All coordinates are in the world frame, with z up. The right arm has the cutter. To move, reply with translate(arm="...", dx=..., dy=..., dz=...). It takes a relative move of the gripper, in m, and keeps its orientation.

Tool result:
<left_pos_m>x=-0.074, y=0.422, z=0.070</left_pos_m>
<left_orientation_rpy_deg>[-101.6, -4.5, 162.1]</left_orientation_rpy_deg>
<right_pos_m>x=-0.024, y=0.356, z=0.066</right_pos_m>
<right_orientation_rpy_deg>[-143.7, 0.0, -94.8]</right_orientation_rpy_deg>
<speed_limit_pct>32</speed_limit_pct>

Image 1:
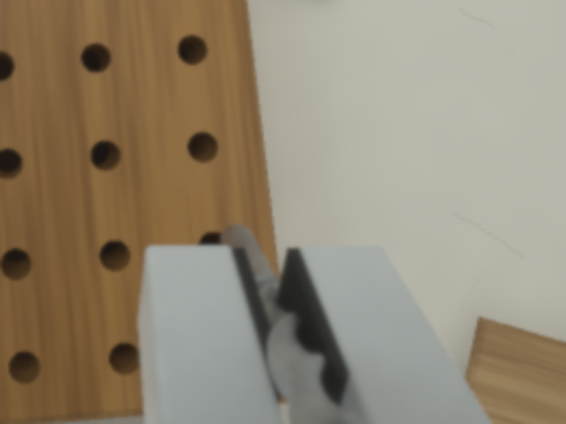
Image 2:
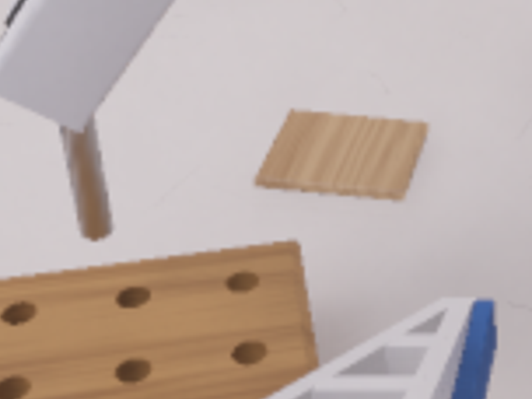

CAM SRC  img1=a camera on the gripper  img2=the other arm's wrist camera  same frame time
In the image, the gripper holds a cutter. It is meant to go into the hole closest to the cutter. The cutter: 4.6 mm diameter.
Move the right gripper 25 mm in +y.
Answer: translate(arm="right", dx=0.000, dy=0.025, dz=0.000)
